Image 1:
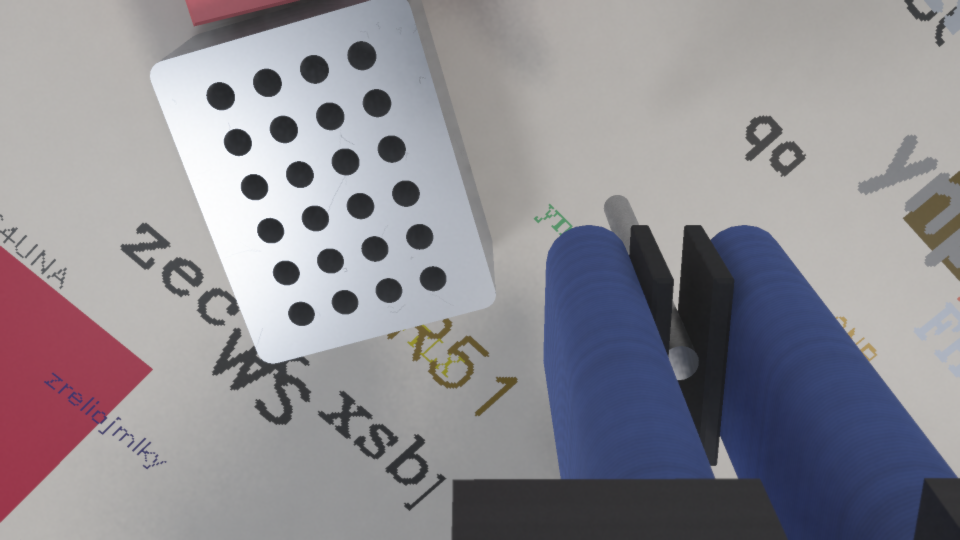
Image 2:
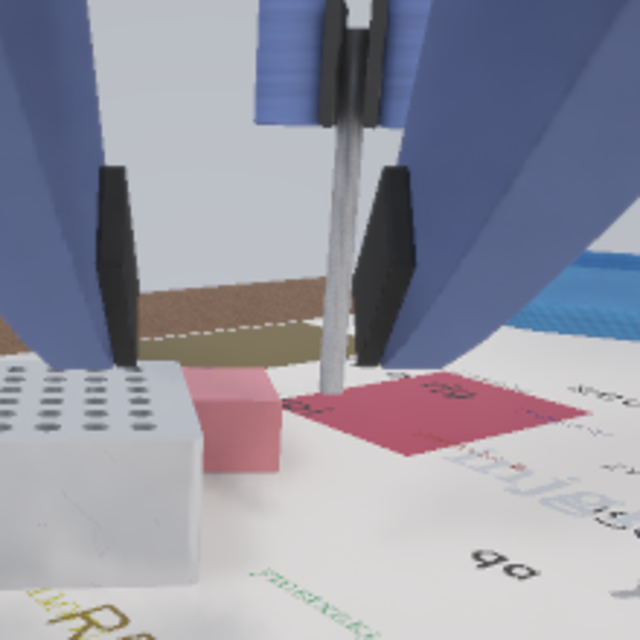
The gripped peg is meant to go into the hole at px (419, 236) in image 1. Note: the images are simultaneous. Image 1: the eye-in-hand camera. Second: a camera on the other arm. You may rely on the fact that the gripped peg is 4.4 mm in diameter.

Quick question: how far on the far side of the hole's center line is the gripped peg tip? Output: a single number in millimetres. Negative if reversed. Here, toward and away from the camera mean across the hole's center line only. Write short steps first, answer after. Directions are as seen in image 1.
Image 1: tip at (616, 207), hole at (419, 236)
Image 2: tip at (330, 391), hole at (141, 413)
Let g be the gap along the axis, d the offset away from image 1's camera, and s the offset to the right in image 1
s ≈ 33.7 mm
In image 1 it looks -8.7 mm out along the axis: 0.34 g + 0.91 d - 0.24 s = -8.7
In image 2 it looks 4.2 mm out along the axis: 0.96 g - 0.28 d - 0.03 s = 4.2
Solving: g = 4.7 mm, d = -2.4 mm
Answer: -2.4
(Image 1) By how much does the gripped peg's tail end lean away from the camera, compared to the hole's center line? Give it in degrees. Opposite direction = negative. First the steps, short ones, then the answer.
Tip at (616, 207)
50 mm back along its center line: (667, 332)
If it were straight, that would be at (667, 332)
The difference has a component of 0.0 px toward the camera
At about 7.26 px/mm, that's 0.0 / 7.26 = 0.0 mm
Its tail end leans asin(0.0 / 50) = 0° that way
Answer: 0
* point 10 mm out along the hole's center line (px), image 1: (417, 257)
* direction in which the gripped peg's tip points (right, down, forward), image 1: [-0.01, -0.36, 0.93]
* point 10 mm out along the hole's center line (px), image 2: (141, 358)
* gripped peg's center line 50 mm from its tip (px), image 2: (353, 88)
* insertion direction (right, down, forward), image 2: [-0.03, 0.93, 0.36]
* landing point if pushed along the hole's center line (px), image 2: (329, 416)
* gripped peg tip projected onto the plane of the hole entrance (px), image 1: (613, 199)
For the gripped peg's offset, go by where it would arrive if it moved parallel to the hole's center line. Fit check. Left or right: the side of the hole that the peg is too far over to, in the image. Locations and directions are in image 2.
Right
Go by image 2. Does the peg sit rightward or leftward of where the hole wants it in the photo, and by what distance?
Rightward, 33.7 mm
